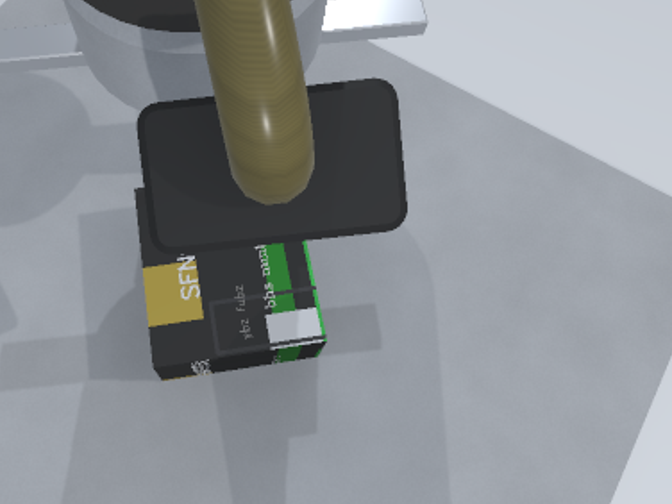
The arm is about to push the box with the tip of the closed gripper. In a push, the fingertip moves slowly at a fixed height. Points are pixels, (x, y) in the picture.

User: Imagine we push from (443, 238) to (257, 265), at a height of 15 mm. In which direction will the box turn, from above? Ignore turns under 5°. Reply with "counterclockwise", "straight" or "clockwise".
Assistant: straight
